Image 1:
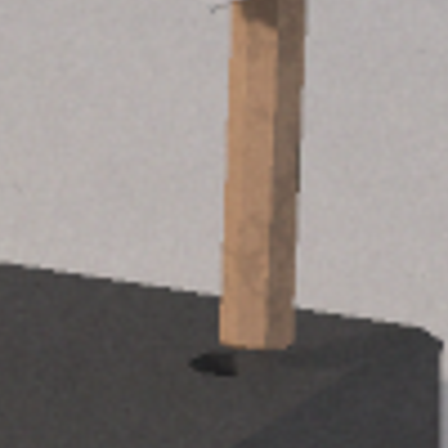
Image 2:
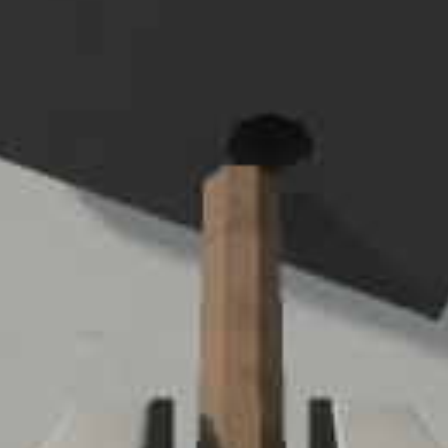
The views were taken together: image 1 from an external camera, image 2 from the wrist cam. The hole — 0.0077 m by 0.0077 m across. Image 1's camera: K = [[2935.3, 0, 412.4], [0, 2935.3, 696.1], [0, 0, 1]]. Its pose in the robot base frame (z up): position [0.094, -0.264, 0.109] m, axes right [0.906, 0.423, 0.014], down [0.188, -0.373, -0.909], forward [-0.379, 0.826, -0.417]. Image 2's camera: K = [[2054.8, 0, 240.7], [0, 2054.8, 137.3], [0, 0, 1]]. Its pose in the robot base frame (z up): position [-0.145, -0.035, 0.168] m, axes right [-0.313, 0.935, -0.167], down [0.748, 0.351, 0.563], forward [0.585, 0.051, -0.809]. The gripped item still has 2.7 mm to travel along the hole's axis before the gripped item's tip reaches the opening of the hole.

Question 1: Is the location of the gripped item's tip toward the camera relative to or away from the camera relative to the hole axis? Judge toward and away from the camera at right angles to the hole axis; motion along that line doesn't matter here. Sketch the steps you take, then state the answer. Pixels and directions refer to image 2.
Image 2: tip at (241, 192), hole at (271, 150)
Image 1: tip at (255, 345), hole at (230, 363)
Let g be the gap along the axis, d the offset away from image 2's camera, and s the offset to the right in image 2
s ≈ -1.6 mm
In image 2 it looks 4.3 mm out along the axis: 0.59 g + 0.81 d + 0.01 s = 4.3
In image 1 it looks 1.7 mm out along the axis: 0.95 g - 0.12 d + 0.29 s = 1.7
Solving: g = 2.7 mm, d = 3.4 mm
=> away
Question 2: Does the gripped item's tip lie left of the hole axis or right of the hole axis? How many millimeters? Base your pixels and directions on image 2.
1.6 mm left
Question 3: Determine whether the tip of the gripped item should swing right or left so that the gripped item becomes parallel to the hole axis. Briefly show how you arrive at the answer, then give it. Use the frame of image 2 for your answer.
Tip at (241, 192)
30 mm back along its center line: (241, 427)
If it were straight, that would be at (176, 417)
The difference has a component of 64.7 px right
At about 12.85 px/mm, that's 64.7 / 12.85 = 5.0 mm
Its rear end leans asin(5.0 / 30) = 10° that way, so its tip points left
=> right
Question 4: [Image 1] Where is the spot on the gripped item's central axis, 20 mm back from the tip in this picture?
(264, 135)
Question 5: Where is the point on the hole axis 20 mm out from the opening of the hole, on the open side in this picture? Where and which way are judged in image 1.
(227, 161)
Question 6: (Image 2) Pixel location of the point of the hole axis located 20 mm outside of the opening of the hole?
(233, 289)
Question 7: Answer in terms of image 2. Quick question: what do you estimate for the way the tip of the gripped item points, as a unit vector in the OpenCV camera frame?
[0.00, -0.59, 0.81]
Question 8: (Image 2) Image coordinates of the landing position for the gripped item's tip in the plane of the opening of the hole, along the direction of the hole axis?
(246, 174)
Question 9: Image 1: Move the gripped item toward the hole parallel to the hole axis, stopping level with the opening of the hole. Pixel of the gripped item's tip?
(256, 372)
